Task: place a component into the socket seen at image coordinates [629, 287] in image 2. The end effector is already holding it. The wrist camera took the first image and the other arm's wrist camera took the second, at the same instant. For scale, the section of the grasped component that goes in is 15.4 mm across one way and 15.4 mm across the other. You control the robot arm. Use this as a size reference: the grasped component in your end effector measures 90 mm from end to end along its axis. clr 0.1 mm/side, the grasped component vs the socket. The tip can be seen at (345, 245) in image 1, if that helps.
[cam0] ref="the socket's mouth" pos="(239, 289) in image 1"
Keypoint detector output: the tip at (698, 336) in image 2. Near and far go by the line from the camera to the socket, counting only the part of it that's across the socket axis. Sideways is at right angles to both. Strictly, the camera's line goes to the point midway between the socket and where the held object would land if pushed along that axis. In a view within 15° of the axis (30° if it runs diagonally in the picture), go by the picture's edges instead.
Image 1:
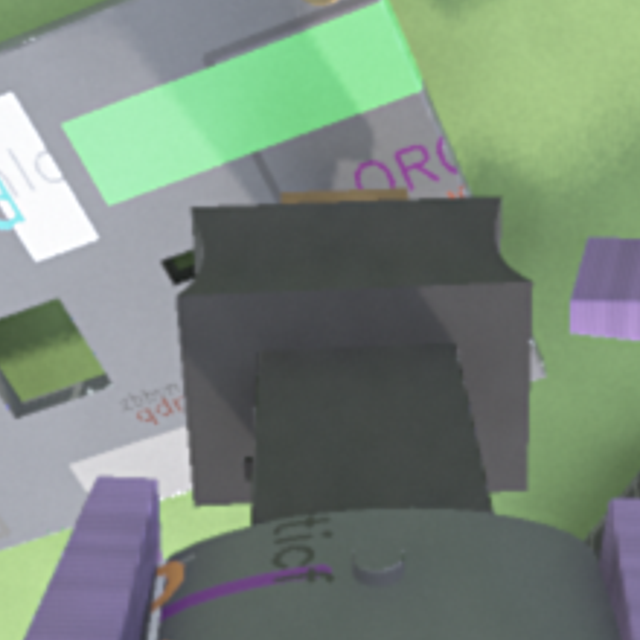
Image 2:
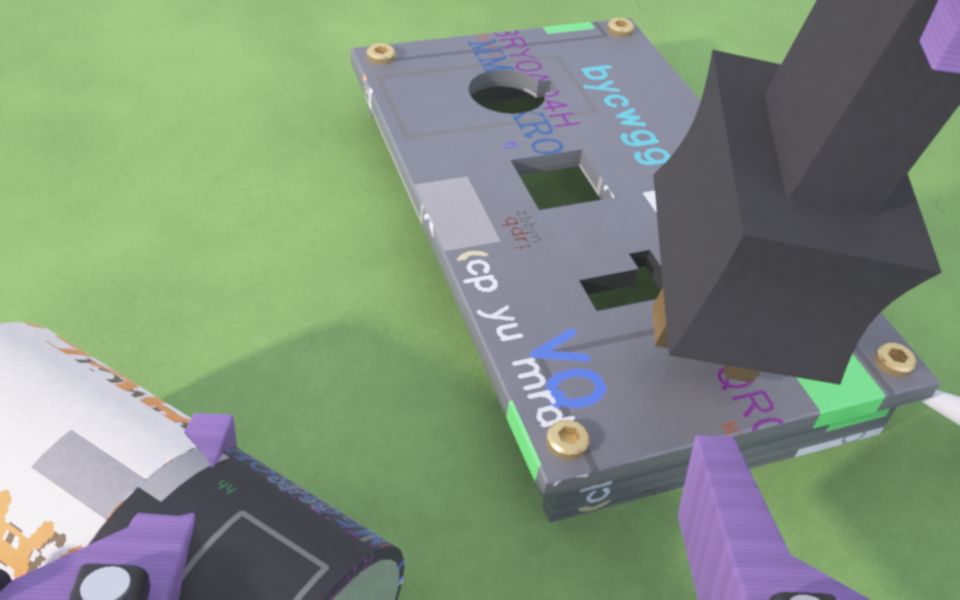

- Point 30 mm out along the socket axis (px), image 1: (212, 429)
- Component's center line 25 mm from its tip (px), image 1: (353, 334)
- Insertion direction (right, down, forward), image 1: [0.01, -0.53, 0.85]
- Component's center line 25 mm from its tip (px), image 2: (768, 228)
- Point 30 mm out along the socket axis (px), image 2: (668, 144)
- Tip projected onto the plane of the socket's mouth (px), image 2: (691, 355)
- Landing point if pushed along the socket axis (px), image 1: (346, 227)
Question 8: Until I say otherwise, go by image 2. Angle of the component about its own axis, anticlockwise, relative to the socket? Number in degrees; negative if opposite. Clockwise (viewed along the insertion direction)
-22
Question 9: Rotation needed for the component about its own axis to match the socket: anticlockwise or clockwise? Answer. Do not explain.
Anticlockwise
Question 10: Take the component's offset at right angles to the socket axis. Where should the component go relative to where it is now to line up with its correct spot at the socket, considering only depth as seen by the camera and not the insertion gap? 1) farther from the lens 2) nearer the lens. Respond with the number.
1
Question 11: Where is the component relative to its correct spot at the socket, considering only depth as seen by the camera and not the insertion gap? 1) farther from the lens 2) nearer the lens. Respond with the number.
2
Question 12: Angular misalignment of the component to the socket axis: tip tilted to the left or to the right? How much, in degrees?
8 deg left
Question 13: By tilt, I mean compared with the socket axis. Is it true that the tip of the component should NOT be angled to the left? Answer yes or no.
yes
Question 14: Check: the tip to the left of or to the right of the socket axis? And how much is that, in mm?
13 mm right
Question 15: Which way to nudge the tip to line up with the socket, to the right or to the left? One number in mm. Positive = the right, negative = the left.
-13
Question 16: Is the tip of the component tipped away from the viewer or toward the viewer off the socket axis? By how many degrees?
2 deg away
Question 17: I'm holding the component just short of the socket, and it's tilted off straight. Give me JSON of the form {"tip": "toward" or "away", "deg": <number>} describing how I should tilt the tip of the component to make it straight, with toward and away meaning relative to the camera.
{"tip": "toward", "deg": 2}
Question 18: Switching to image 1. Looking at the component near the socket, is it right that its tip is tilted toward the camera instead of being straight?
No
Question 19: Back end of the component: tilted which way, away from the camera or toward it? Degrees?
Toward the camera, 8°
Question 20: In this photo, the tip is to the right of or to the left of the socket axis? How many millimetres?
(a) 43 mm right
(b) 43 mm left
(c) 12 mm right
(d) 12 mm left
c
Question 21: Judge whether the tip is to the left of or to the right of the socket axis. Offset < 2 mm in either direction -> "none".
Right
